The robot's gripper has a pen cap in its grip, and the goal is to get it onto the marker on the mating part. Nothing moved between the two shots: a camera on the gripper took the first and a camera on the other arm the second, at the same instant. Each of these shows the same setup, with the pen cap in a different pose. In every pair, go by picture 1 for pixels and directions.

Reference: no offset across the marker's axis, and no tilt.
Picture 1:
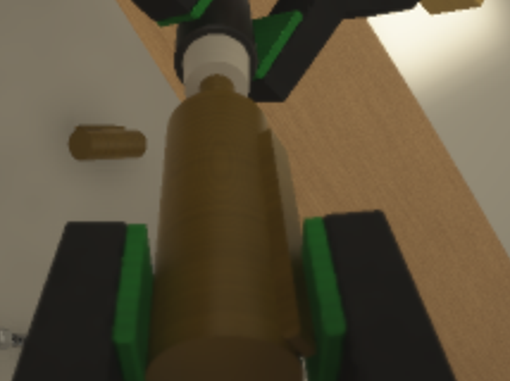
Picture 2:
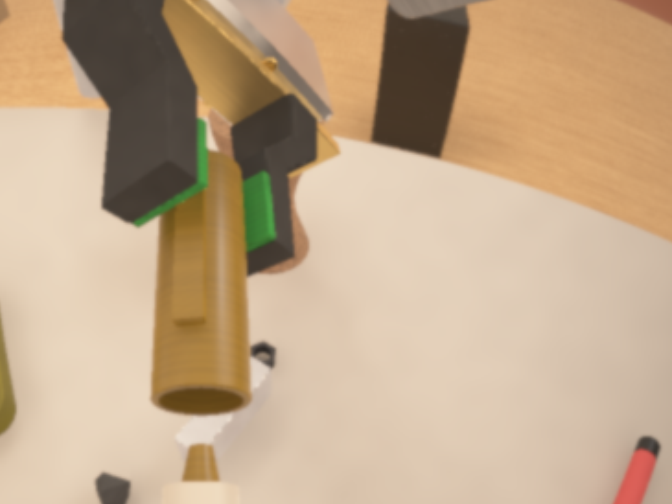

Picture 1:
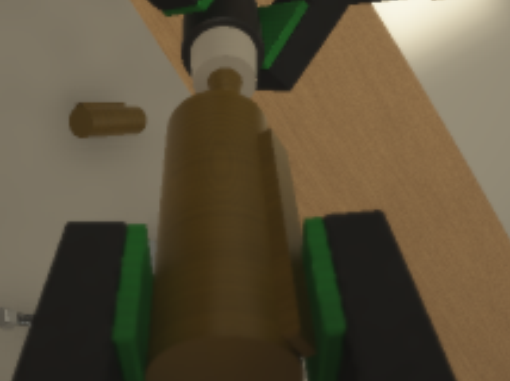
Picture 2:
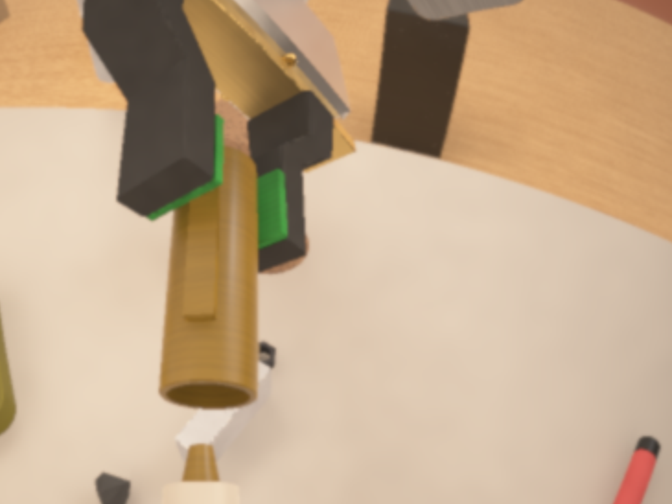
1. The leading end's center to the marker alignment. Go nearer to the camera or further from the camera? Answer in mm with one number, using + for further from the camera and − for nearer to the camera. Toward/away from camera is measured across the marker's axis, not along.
0
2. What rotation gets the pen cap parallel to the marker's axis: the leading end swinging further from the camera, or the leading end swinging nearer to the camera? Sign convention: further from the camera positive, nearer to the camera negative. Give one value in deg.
-2.8
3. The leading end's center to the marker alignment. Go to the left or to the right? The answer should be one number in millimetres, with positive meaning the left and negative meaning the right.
-2
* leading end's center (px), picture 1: (217,132)
